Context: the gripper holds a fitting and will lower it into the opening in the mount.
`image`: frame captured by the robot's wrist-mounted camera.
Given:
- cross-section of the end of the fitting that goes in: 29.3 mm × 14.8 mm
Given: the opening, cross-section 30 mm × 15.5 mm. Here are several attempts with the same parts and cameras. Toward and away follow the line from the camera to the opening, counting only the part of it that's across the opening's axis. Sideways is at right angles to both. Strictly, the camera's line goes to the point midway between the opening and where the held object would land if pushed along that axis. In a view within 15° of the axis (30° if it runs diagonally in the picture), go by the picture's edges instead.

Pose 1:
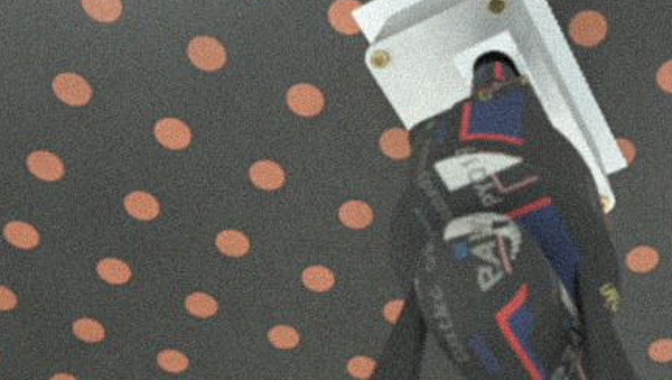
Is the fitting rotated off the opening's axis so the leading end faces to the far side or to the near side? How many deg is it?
0°
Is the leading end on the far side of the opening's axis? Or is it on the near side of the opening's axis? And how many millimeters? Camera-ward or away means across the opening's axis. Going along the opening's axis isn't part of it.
0 mm
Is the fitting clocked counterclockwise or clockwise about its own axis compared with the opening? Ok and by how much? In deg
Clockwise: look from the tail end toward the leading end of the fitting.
0°
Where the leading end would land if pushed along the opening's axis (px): (503, 87)

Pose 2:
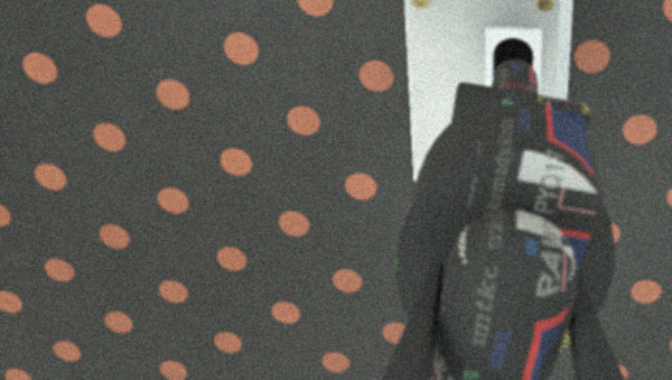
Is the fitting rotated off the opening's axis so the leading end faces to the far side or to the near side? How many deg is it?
0°
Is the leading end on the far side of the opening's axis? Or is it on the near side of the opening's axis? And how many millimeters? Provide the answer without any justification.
2 mm to the near side
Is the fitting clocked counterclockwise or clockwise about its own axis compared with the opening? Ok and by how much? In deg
9° clockwise
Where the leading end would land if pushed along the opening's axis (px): (512, 69)

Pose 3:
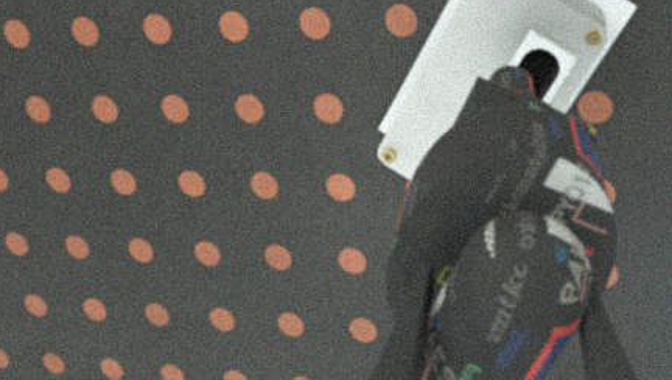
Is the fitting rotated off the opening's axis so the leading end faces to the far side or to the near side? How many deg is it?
2° to the near side
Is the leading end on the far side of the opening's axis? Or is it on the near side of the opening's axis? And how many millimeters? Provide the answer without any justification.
1 mm to the near side
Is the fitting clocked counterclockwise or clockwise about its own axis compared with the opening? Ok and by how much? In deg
4° counterclockwise
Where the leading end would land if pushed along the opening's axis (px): (513, 72)

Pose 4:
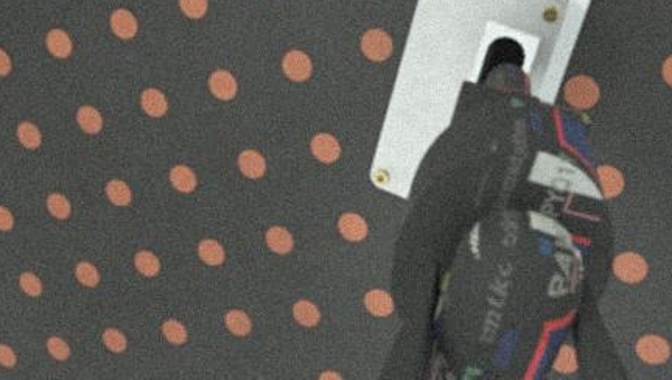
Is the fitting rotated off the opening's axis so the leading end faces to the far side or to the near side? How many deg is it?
2° to the near side
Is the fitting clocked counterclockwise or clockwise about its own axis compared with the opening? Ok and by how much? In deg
0°
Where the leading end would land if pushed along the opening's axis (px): (513, 77)
